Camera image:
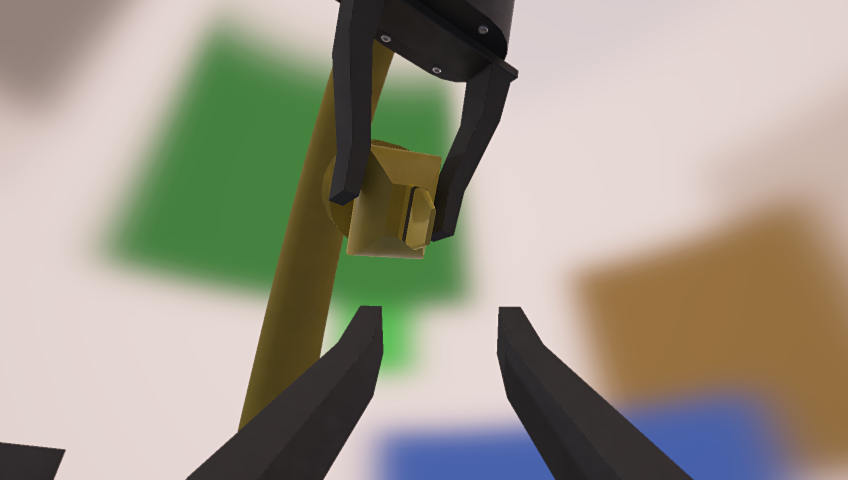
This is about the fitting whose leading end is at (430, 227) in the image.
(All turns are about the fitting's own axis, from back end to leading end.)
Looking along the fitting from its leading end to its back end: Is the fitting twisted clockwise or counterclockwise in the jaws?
counterclockwise
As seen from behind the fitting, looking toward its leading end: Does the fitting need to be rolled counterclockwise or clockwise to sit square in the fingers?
counterclockwise
